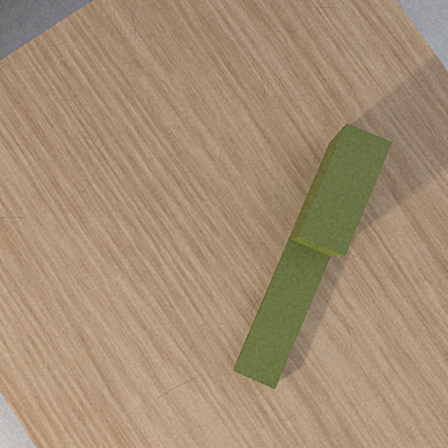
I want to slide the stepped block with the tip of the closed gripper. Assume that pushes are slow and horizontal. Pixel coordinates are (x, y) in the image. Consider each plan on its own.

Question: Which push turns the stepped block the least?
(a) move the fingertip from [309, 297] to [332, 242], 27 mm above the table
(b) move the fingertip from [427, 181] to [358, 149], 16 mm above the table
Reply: (a)

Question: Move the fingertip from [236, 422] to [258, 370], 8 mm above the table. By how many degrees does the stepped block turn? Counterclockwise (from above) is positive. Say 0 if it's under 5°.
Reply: 0

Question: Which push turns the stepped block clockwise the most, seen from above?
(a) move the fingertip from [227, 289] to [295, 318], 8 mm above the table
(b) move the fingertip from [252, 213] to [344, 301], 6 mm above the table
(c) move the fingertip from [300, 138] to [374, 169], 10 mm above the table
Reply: (c)
